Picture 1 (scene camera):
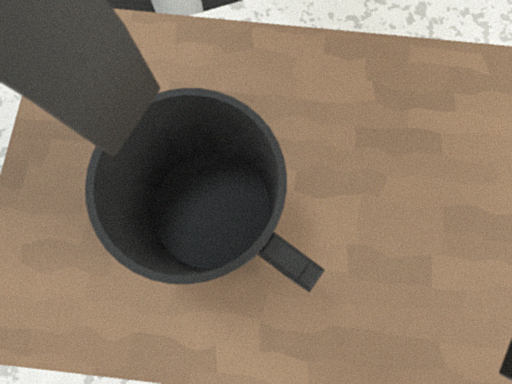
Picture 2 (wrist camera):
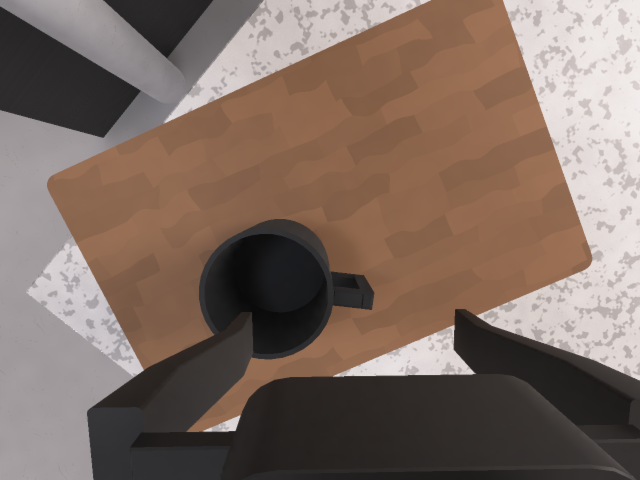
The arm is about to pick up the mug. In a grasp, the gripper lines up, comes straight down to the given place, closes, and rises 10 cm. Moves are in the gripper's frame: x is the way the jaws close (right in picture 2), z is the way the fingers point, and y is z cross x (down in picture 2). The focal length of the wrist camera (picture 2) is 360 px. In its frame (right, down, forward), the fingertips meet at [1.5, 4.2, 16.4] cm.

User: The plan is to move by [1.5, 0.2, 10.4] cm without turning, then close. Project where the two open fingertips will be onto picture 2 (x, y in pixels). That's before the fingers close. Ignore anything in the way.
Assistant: [297, 281] and [421, 279]

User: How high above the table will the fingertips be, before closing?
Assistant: 4.5 cm

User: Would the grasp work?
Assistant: Yes.

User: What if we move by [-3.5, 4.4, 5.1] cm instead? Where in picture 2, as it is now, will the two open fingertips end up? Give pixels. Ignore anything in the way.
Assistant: [213, 371] and [363, 369]

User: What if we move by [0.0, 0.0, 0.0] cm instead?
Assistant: [252, 331] and [454, 328]
